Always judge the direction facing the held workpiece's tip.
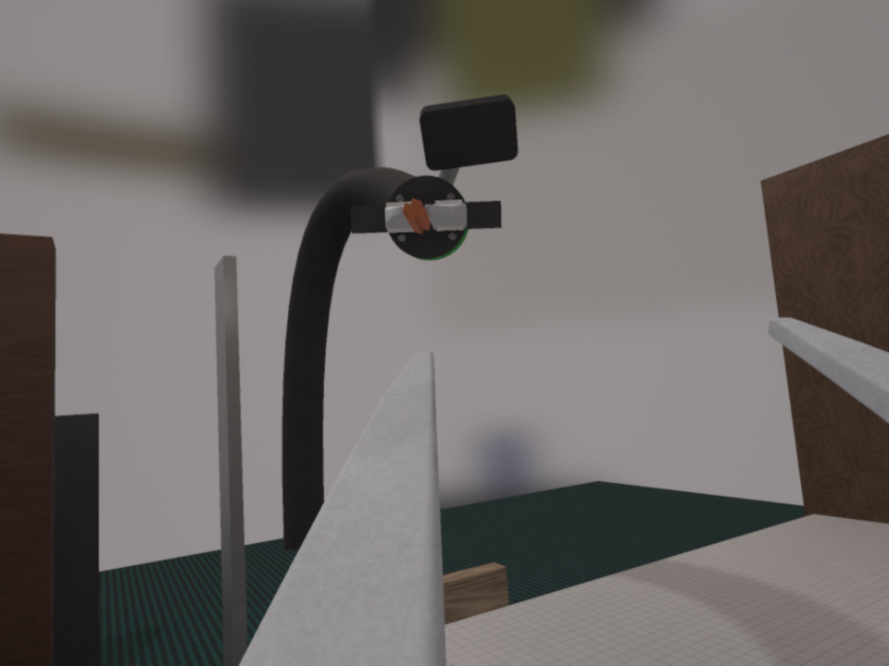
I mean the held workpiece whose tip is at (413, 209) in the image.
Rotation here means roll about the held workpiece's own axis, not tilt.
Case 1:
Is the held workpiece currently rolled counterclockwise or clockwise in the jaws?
clockwise
